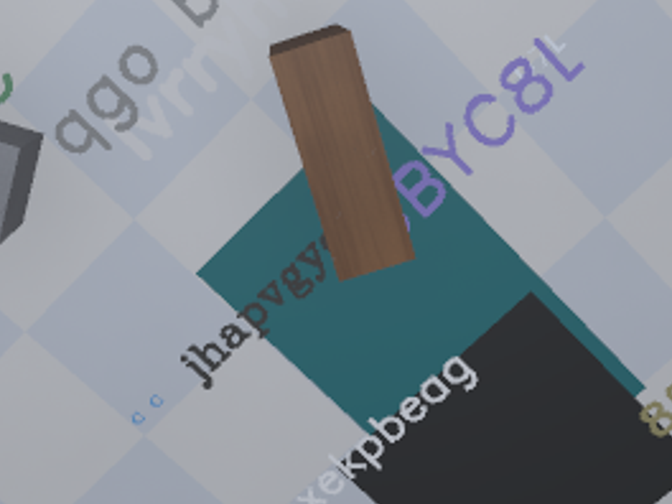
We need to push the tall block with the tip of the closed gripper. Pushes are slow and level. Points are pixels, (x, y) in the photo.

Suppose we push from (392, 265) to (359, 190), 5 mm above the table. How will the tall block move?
It slides along with almost no turn.
